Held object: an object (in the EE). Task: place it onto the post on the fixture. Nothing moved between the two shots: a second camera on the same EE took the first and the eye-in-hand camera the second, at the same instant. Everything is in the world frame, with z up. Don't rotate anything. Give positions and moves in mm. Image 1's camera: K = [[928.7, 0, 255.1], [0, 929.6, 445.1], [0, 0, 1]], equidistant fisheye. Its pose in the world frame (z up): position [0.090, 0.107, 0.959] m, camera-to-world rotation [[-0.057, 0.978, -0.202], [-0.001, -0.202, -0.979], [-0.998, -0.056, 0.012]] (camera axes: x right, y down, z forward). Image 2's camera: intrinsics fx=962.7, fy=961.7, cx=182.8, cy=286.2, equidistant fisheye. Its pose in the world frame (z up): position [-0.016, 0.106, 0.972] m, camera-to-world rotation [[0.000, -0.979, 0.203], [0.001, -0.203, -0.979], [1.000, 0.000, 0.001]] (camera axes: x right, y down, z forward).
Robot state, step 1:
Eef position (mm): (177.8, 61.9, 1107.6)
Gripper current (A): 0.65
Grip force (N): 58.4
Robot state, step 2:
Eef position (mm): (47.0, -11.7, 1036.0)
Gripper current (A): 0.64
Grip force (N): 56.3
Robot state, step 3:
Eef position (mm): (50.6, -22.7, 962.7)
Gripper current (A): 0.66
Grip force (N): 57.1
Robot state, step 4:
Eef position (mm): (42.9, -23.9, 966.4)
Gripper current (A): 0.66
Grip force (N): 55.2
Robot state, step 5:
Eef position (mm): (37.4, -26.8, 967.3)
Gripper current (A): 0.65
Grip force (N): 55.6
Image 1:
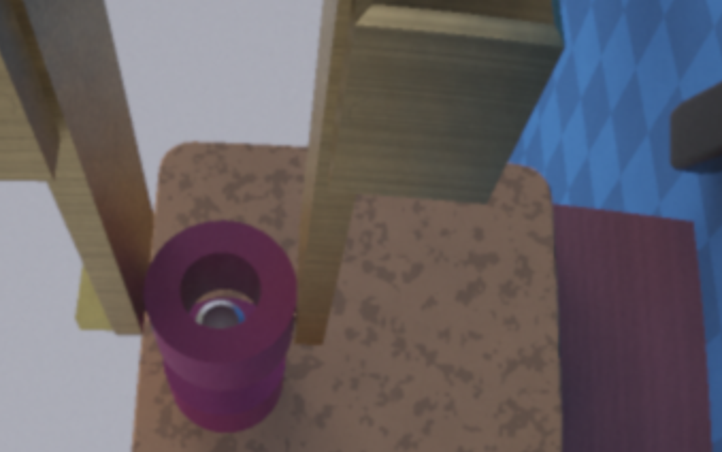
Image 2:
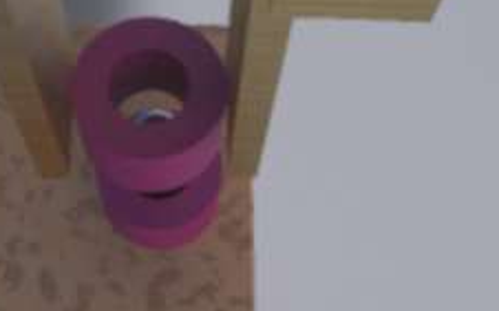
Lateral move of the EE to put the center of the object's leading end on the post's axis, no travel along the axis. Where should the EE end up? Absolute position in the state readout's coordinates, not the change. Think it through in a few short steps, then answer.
Now at (37.4, -26.8, 967.3)
Move by (-0.7, 0.0, 0.7)
x: 37.4 - 0.7 = 36.7
y: -26.8 + 0.0 = -26.8
z: 967.3 + 0.7 = 968.0
So: (36.7, -26.8, 968.0)
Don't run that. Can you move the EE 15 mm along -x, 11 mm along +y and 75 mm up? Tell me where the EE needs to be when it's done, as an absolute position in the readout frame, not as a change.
(22.4, -15.8, 1042.3)
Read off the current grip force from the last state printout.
55.6 N
